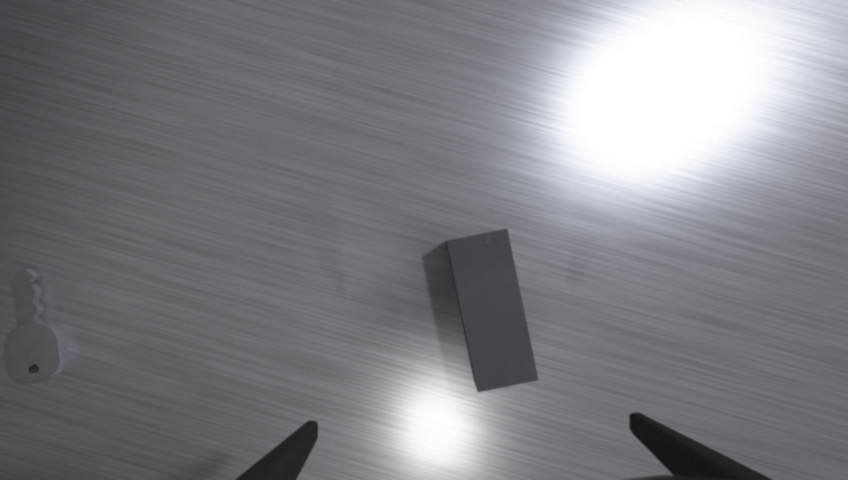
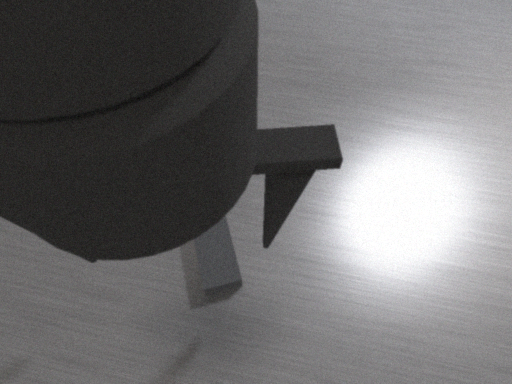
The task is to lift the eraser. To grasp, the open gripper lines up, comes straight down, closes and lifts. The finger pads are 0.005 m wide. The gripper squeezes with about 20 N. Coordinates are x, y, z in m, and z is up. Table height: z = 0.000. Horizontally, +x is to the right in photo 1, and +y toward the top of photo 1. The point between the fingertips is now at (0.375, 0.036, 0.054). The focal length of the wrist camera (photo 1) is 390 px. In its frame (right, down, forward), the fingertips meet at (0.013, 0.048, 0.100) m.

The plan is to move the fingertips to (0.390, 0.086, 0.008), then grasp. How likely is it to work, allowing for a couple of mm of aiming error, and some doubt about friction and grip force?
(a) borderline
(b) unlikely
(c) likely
a

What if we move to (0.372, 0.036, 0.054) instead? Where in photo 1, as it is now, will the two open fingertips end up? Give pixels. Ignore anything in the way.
(306, 429) and (617, 421)

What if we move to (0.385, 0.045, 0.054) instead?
(354, 397) and (666, 389)
